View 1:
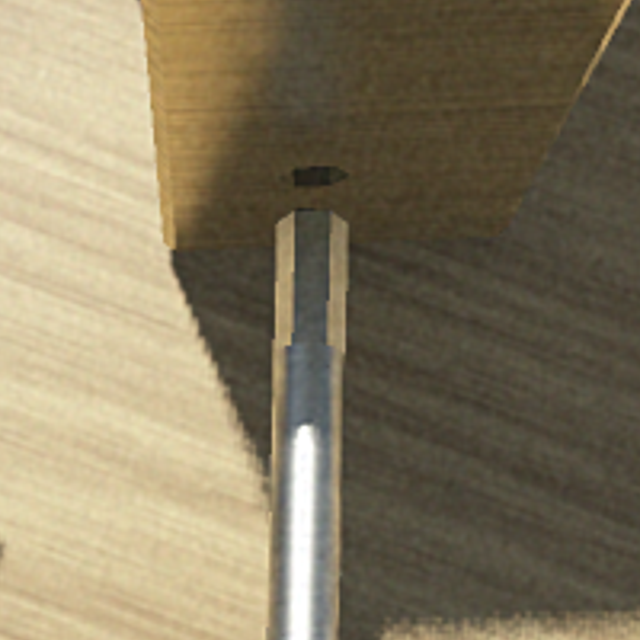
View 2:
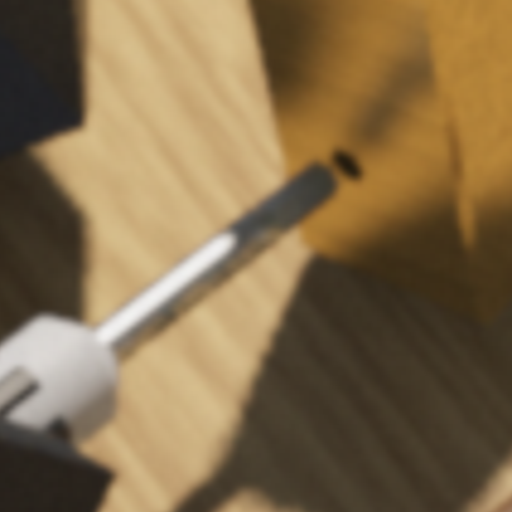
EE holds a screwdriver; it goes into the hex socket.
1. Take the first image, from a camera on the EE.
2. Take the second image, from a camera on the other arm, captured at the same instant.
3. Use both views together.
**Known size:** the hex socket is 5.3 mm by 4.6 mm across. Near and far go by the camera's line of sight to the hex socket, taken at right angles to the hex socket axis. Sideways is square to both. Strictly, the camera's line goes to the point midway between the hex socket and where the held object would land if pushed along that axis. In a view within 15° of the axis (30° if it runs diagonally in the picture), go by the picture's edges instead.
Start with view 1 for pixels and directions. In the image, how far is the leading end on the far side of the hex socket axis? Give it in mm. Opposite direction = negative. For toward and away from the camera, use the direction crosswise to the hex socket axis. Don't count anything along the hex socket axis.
-0.9
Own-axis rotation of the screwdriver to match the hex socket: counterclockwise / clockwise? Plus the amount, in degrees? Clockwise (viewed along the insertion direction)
Clockwise, 2°
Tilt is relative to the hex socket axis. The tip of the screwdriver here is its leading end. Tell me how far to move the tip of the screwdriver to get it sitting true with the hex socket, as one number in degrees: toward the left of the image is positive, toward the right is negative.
4°
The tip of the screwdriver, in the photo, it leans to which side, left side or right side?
right
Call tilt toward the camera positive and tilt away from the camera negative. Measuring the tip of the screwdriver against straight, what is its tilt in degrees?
-5°
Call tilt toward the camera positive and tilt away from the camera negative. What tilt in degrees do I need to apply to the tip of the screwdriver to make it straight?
+5°
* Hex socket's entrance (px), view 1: (314, 177)
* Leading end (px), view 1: (312, 218)
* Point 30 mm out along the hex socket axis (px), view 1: (336, 594)
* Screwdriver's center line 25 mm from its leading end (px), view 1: (304, 564)
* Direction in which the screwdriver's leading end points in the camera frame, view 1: [0.03, -0.99, 0.14]
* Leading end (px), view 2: (326, 176)
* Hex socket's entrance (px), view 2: (346, 165)
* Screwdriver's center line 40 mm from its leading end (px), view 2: (67, 377)
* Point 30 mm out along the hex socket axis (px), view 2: (180, 336)
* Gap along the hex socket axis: 3.3 mm
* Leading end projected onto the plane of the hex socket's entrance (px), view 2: (343, 159)
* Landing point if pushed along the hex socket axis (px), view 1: (310, 173)
